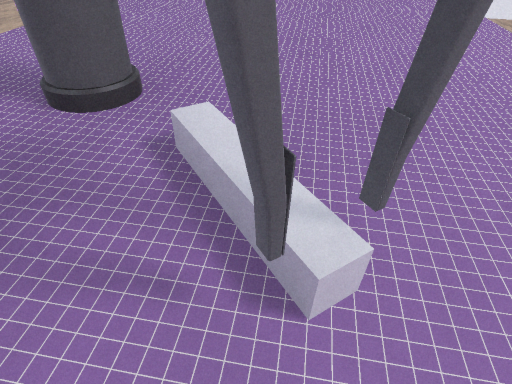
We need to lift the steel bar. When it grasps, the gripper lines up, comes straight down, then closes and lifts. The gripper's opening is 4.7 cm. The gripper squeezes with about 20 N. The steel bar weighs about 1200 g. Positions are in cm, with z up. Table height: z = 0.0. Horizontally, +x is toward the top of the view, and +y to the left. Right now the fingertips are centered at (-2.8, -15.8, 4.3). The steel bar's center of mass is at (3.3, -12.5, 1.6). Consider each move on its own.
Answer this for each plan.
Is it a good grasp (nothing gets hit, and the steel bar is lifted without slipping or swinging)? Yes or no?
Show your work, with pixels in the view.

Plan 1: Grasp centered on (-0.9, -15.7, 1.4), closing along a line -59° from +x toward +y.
Open fingertips: (268, 255) and (342, 220)
Their height above the table: 1.4 cm
Way in: clear.
The fingers overlap it by 1.7 cm from their tips.
Width at the pads: 3.0 cm
Once gripped, the pads press on it head-on.
Weight: about 1200 g
Center of mass: (245, 182), 5.3 cm horizontally from the middle of where it's gripped
That's more twist than the pads can resist.
Answer: No

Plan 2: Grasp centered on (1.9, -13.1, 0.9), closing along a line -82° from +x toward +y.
Open fingertips: (215, 208) and (294, 202)
Their height above the table: 0.9 cm
Way in: clear.
The fingers overlap it by 2.2 cm from their tips.
Width at the pads: 3.6 cm
Once gripped, the pads press on it about 20° from head-on.
Weight: about 1200 g
Center of mass: (245, 182), 1.6 cm horizontally from the middle of where it's gripped
That's more twist than the pads can resist.
Answer: No

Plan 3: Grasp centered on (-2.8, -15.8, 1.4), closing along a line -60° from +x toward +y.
Open fingertips: (272, 289) and (352, 248)
Their height above the table: 1.4 cm
Way in: clear.
The fingers overlap it by 1.7 cm from their tips.
Width at the pads: 3.0 cm
Once gripped, the pads press on it head-on.
Weight: about 1200 g
Center of mass: (245, 182), 6.9 cm horizontally from the middle of where it's gripped
That's more twist than the pads can resist.
Answer: No

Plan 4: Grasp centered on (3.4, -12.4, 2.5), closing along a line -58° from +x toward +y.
Open fingertips: (208, 181) and (277, 157)
Their height above the table: 2.5 cm
Way in: clear.
The fingers overlap it by 0.6 cm from their tips.
Width at the pads: 3.0 cm
Once gripped, the pads press on it head-on.
Weight: about 1200 g
Center of mass: (245, 182), 0.1 cm horizontally from the middle of where it's gripped
The pads can hold that.
Answer: Yes

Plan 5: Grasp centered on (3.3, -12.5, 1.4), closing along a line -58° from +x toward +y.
Open fingertips: (212, 197) and (278, 173)
Their height above the table: 1.4 cm
Way in: clear.
The fingers overlap it by 1.8 cm from their tips.
Width at the pads: 3.0 cm
Once gripped, the pads press on it head-on.
Weight: about 1200 g
Center of mass: (245, 182), 0.1 cm horizontally from the middle of where it's gripped
The pads can hold that.
Answer: Yes

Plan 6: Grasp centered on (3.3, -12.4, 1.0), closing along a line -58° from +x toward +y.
Open fingertips: (211, 202) and (276, 177)
Their height above the table: 1.0 cm
Way in: clear.
The fingers overlap it by 2.1 cm from their tips.
Width at the pads: 3.0 cm
Once gripped, the pads press on it head-on.
Weight: about 1200 g
Center of mass: (245, 182), 0.1 cm horizontally from the middle of where it's gripped
The pads can hold that.
Answer: Yes

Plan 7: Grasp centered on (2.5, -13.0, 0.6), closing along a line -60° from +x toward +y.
Open fingertips: (218, 216) and (286, 191)
Their height above the table: 0.6 cm
Way in: clear.
The fingers overlap it by 2.5 cm from their tips.
Width at the pads: 3.0 cm
Once gripped, the pads press on it head-on.
Weight: about 1200 g
Center of mass: (245, 182), 1.0 cm horizontally from the middle of where it's gripped
The pads can hold that.
Answer: Yes

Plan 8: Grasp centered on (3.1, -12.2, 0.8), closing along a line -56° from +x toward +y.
Open fingertips: (206, 207) and (271, 180)
Their height above the table: 0.8 cm
Way in: clear.
The fingers overlap it by 2.3 cm from their tips.
Width at the pads: 3.0 cm
Once gripped, the pads press on it head-on.
Weight: about 1200 g
Center of mass: (245, 182), 0.0 cm horizontally from the middle of where it's gripped
The pads can hold that.
Answer: Yes
